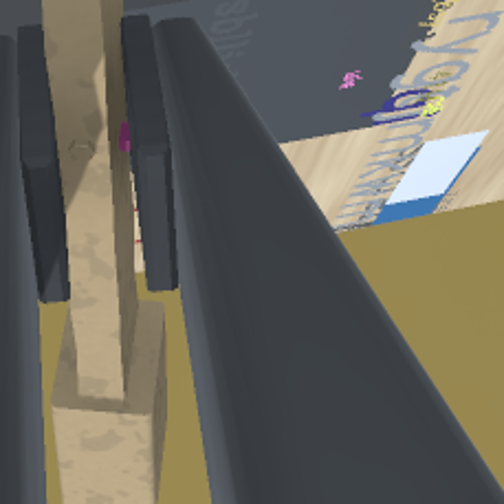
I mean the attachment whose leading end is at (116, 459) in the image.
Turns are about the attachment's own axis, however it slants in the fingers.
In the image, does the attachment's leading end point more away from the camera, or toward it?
Away
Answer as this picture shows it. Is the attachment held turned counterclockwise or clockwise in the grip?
Clockwise
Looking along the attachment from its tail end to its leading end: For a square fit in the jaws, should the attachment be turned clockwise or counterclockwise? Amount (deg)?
Counterclockwise, 11.9 deg
